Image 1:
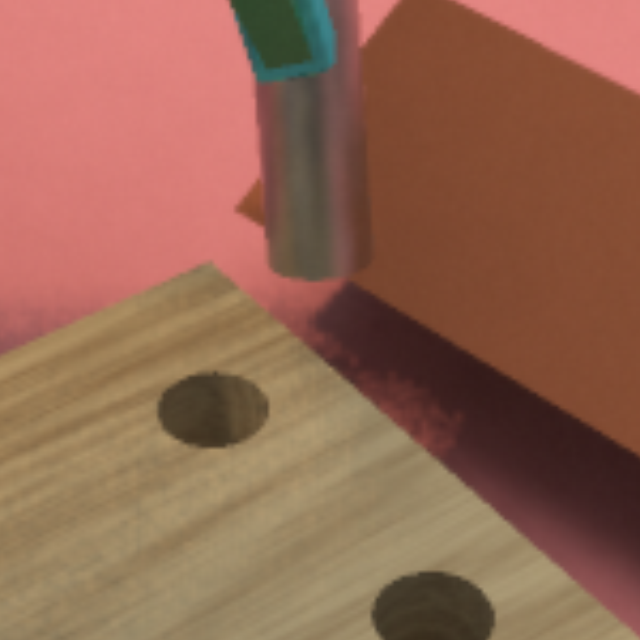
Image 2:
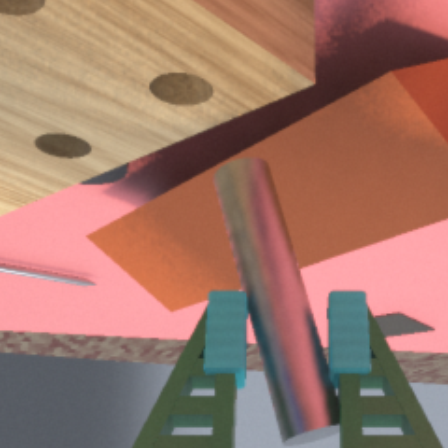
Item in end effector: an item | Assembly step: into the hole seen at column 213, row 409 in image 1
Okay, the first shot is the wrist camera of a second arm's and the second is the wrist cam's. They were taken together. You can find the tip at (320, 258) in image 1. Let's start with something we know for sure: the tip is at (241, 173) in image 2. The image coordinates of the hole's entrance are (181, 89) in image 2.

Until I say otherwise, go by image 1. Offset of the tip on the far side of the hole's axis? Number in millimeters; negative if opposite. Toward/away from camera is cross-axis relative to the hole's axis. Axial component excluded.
+9
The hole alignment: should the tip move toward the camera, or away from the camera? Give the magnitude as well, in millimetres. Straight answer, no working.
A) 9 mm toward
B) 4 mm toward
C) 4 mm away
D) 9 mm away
A
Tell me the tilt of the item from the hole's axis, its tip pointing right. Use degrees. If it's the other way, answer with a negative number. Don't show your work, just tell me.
+4.0
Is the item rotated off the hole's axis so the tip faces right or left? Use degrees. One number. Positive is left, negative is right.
-4.0
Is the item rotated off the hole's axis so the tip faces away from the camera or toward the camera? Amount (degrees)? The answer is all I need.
toward, 15.2°
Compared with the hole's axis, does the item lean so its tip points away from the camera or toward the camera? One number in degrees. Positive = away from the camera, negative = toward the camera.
-15.2
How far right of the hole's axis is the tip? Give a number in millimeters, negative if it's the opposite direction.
+10
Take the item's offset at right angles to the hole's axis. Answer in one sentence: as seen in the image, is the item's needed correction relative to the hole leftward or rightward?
Its needed correction is leftward.
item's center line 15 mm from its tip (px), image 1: (310, 109)
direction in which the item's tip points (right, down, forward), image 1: [0.06, 0.93, 0.37]
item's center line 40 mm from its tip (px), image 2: (302, 392)
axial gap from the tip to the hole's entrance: 11 mm
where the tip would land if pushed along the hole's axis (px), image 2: (242, 118)
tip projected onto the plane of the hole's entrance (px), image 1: (319, 345)
